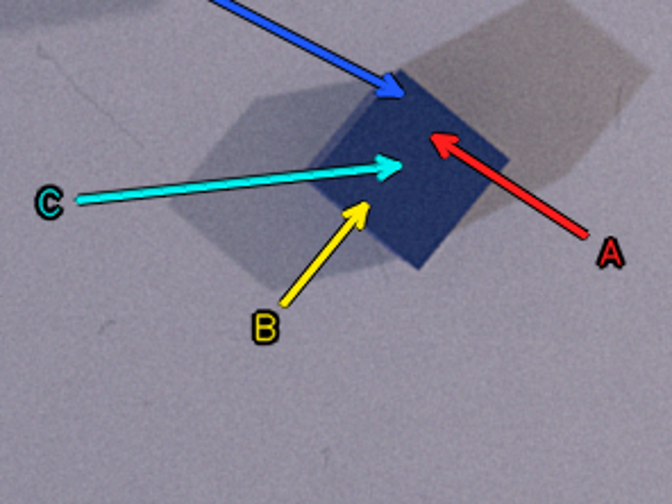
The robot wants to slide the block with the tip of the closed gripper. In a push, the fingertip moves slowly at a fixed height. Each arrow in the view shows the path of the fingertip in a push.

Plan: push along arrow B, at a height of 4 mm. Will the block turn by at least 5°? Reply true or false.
false
